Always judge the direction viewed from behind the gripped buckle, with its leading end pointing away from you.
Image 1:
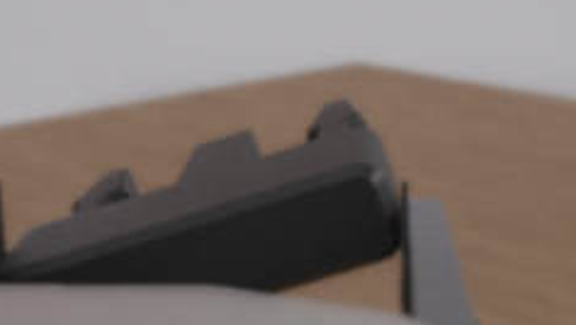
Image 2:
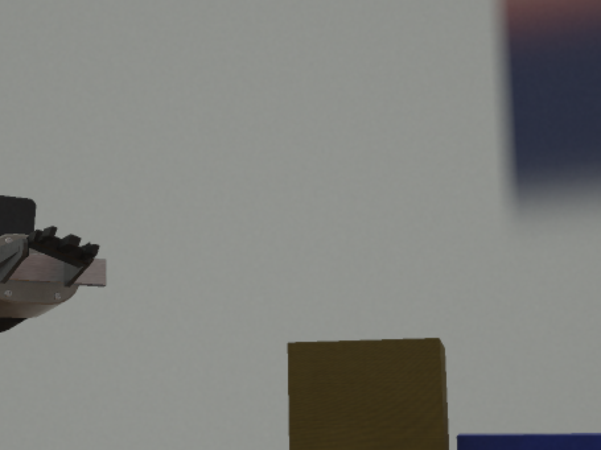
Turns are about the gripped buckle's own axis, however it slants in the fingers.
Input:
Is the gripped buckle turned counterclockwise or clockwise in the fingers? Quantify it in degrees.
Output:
counterclockwise, 18°
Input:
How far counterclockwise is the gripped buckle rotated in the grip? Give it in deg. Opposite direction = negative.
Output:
18
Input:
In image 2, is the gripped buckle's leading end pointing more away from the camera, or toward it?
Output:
toward
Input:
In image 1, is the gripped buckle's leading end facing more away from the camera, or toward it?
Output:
away
